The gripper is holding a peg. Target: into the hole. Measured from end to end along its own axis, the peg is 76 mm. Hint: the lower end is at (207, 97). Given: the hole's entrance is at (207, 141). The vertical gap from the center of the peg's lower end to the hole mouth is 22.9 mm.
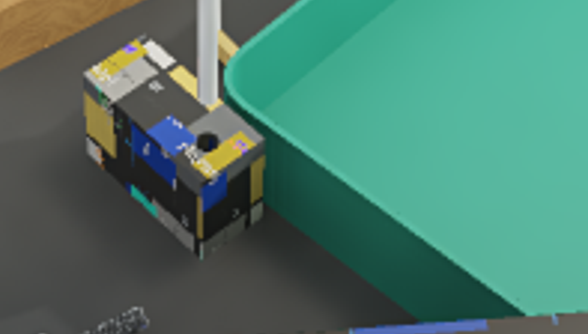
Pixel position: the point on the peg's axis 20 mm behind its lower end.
(208, 57)
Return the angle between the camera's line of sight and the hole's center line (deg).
39
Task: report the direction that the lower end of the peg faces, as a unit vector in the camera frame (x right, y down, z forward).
[0.01, 0.74, 0.68]
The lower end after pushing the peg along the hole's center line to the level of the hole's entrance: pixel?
(207, 142)
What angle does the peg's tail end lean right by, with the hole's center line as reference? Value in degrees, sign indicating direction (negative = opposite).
0
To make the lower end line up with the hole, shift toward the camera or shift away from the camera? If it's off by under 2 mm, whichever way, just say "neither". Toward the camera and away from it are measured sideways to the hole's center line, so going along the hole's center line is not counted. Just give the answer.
neither
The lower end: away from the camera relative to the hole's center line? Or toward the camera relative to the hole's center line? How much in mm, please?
0.3 mm toward
